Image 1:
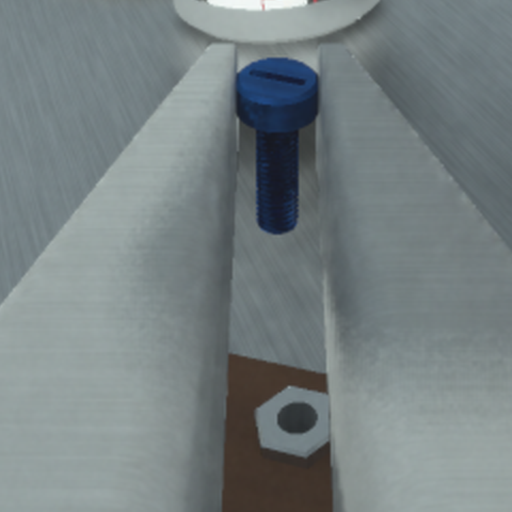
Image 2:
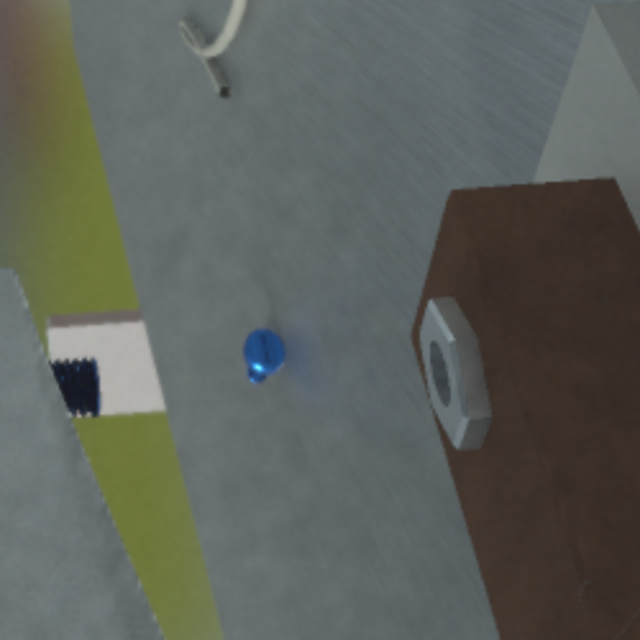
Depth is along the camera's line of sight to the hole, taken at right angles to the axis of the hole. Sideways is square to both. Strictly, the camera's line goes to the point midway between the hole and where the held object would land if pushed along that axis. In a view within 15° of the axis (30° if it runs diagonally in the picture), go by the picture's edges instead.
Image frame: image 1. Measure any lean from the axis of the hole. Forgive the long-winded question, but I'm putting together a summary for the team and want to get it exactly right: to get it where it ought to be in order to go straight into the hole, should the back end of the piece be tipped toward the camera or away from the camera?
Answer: Away
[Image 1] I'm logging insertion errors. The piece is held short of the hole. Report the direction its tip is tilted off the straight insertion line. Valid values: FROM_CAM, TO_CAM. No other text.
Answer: FROM_CAM
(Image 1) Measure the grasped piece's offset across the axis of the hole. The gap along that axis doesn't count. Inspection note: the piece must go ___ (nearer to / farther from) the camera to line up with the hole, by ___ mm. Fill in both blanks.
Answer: Nearer to, 1.4 mm
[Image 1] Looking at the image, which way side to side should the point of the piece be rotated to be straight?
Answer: Right
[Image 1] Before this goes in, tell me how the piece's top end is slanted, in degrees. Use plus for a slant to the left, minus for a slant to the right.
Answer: -5°
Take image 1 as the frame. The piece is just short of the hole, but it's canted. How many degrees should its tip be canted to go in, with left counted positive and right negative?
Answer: -5°
